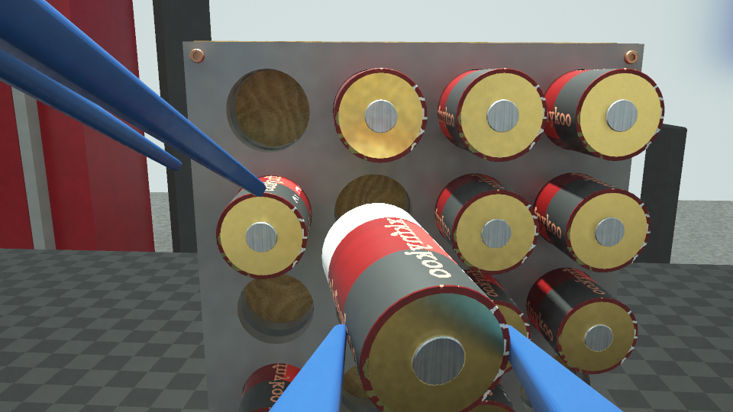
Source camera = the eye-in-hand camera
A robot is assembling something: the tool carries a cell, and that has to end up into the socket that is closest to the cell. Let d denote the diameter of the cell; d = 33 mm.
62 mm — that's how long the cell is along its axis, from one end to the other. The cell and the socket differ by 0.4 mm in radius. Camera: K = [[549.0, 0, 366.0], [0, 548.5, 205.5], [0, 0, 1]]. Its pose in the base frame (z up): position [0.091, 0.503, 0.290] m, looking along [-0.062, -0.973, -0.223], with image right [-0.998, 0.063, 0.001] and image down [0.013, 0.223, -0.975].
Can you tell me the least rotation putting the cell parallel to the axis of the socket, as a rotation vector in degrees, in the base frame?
[4, 0, -9]
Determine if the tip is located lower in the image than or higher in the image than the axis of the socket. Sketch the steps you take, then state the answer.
Tip at [374, 253], socket at [373, 212]
Gap along the axis ≈ 64.9 mm
Pushed straight in, it lands at [363, 206]
Its miss has a component of 6.3 px up in the image
Scale that way ≈ 2.27 px/mm
Offset = 6.3 / 2.27 = 2.8 mm
=> higher
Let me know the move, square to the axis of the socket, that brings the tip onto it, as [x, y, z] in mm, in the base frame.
[-4.3, 0.0, -2.8]
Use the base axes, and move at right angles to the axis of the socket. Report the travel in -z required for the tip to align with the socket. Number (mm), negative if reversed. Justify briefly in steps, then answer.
Move right ≈ 4.3 mm, along [-1.00, 0.01, 0.00]
Move down in the image ≈ 2.8 mm, along [0.00, 0.00, -1.00]
z: 4.3 × 0.0 + 2.8 × -1.0 = -2.8 mm
=> 2.8
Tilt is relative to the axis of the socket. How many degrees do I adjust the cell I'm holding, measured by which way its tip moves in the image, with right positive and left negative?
9°
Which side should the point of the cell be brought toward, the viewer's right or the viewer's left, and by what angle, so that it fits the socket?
The viewer's right, 9°
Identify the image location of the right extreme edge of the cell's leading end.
[424, 249]
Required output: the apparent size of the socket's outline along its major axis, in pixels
78 px
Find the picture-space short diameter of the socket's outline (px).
75 px
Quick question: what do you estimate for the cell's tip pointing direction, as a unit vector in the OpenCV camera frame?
[-0.20, -0.28, 0.94]
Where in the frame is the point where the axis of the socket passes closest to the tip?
[387, 261]
